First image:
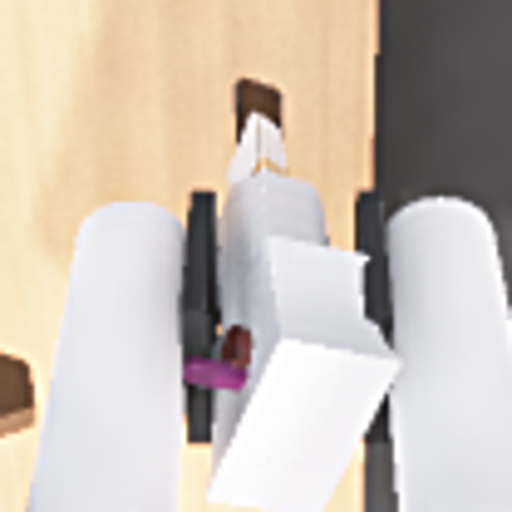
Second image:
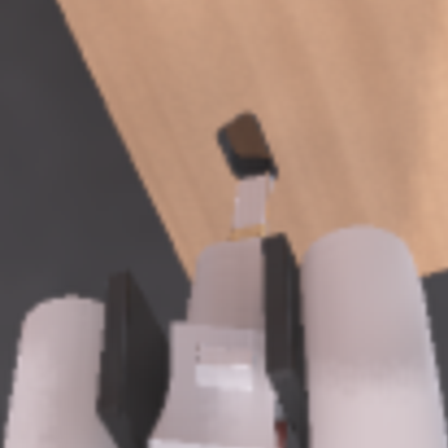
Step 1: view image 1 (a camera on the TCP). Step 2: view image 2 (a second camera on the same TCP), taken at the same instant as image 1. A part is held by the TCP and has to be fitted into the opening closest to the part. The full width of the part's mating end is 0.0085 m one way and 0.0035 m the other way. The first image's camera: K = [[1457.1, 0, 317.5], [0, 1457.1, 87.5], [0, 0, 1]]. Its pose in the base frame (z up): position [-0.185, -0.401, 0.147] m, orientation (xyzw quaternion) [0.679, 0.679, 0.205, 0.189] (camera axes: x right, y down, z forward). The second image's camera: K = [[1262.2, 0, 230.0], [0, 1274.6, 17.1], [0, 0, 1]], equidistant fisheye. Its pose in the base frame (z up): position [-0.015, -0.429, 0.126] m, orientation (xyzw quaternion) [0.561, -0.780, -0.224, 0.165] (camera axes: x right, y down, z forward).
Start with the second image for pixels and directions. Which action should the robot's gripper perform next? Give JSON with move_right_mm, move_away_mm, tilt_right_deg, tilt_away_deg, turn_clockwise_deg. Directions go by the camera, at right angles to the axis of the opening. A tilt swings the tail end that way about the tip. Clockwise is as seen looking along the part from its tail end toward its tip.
{"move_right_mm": -0.7, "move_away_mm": -1.2, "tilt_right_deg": 6, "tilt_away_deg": -1, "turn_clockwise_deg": -21}
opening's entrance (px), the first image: (259, 117)
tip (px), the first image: (255, 146)
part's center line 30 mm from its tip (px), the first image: (287, 348)
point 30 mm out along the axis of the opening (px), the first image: (255, 300)
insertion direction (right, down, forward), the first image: [-0.02, -0.54, 0.84]
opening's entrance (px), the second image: (245, 150)
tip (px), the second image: (253, 201)
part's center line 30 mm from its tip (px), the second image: (223, 422)
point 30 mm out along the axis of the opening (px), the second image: (250, 352)
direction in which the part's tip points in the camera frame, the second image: [0.10, -0.54, 0.83]
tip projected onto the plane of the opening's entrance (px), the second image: (252, 158)
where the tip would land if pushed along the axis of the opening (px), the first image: (256, 107)
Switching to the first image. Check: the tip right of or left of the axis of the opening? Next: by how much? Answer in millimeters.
left, 0.4 mm
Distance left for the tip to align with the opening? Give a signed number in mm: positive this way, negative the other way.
-0.4
